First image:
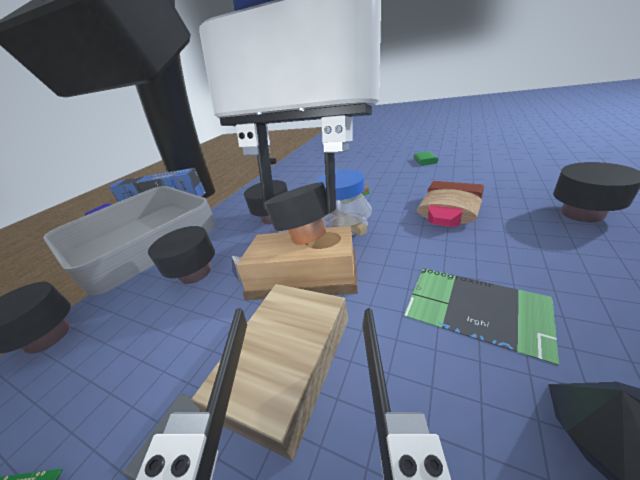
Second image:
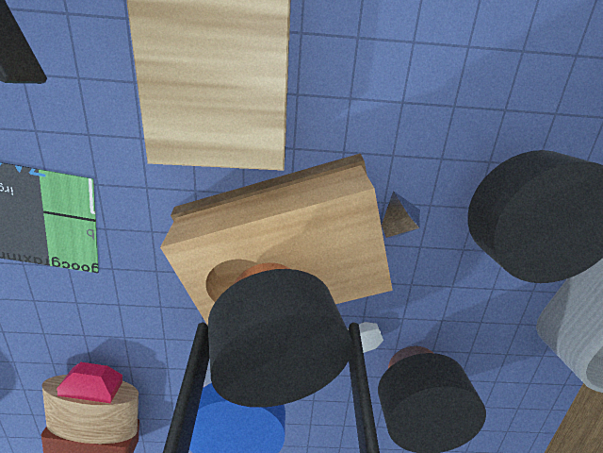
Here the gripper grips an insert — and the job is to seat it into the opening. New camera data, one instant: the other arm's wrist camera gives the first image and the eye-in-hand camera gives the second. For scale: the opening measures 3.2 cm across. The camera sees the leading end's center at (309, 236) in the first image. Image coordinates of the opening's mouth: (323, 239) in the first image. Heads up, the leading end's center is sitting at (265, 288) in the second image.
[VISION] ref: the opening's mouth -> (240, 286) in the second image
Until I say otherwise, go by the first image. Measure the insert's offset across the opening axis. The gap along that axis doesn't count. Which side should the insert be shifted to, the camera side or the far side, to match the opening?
The camera side, 3.9 mm.

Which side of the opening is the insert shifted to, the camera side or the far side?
The far side, 3.9 mm.

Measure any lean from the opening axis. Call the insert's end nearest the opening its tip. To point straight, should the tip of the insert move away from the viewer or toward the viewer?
away

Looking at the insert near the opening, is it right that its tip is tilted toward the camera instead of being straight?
Yes

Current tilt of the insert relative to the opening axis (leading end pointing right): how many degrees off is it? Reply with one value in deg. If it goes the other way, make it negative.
+9

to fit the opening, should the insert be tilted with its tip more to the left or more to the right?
left
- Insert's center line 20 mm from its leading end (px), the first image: (302, 216)
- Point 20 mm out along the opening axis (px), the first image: (319, 219)
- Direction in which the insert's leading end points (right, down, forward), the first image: [0.31, 0.90, 0.31]
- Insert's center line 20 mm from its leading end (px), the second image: (273, 321)
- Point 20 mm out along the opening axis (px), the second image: (235, 318)
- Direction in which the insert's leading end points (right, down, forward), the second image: [-0.25, -0.56, 0.79]
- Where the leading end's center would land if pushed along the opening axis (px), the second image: (265, 283)
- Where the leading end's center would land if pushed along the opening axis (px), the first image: (310, 240)

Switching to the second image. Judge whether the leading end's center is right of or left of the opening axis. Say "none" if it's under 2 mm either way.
Right

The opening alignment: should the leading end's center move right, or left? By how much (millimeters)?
11.5 mm left
